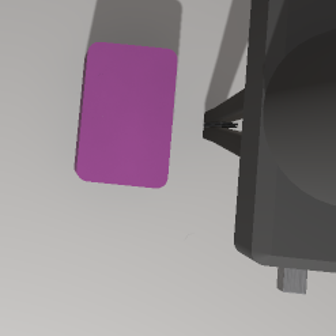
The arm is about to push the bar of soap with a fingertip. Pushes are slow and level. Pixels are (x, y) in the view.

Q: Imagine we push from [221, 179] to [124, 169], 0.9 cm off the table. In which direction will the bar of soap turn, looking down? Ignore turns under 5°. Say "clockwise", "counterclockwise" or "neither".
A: clockwise
